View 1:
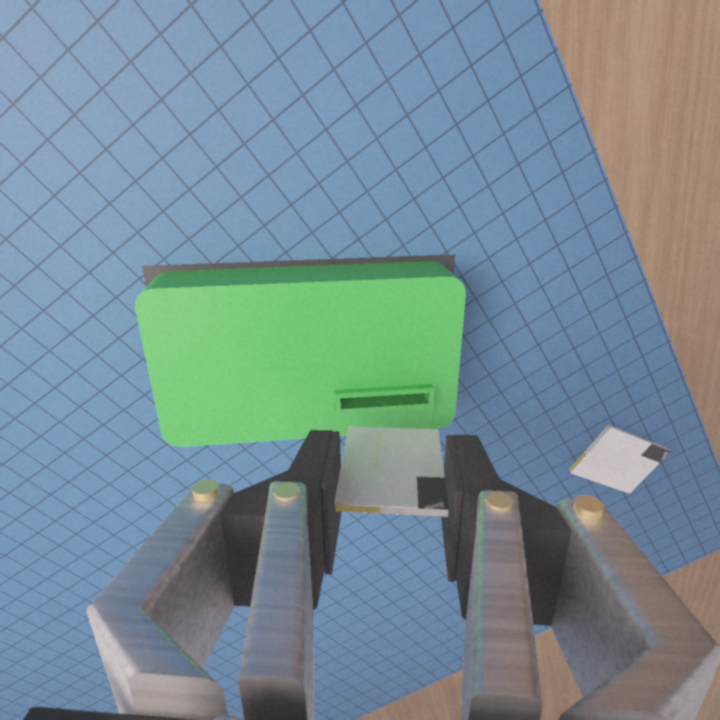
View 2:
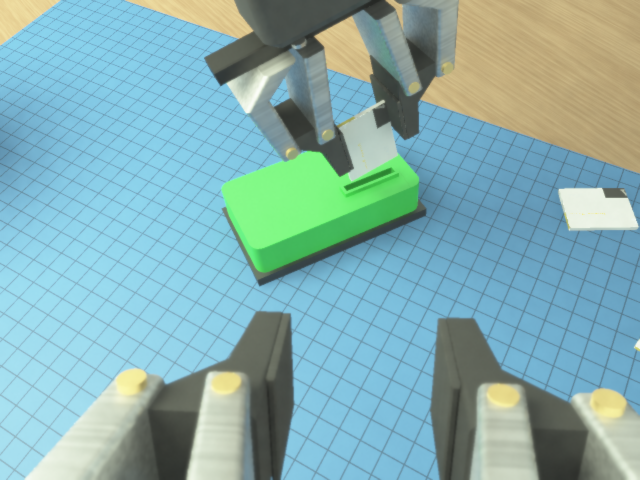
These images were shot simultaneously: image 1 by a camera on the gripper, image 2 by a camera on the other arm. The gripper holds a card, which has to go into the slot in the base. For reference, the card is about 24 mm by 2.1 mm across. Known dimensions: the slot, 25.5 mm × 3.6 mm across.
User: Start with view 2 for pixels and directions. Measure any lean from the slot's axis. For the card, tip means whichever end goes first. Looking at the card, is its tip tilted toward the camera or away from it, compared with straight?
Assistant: away
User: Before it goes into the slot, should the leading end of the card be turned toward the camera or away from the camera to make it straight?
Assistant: toward
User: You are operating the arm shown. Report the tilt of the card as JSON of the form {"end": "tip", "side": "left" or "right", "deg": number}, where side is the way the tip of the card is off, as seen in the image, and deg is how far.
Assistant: {"end": "tip", "side": "right", "deg": 10.3}
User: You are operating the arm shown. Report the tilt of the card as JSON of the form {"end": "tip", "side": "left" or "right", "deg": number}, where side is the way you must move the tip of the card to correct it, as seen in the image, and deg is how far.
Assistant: {"end": "tip", "side": "left", "deg": 10.3}
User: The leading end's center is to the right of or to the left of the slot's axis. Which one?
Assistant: Right
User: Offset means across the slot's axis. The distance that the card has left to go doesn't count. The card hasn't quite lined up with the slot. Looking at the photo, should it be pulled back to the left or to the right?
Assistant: It should be pulled back to the left.
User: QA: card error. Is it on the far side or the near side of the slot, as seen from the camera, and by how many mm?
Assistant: Near side, 3.0 mm
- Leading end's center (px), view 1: (392, 430)
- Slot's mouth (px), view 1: (385, 401)
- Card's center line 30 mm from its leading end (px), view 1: (391, 504)
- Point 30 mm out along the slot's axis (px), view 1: (406, 464)
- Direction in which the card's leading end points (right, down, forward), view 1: [0.08, -0.40, 0.91]
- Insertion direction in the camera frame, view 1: [-0.11, -0.42, 0.90]
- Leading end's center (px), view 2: (373, 167)
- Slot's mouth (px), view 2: (369, 178)
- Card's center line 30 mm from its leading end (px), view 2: (360, 118)
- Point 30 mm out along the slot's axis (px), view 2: (368, 128)
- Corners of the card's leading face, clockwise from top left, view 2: (349, 178), (395, 153), (398, 155), (351, 181)
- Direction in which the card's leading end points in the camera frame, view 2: [0.26, 0.57, 0.78]
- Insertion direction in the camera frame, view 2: [0.08, 0.64, 0.76]
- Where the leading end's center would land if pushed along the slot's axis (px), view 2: (374, 183)
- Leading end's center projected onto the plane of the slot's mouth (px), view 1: (386, 411)
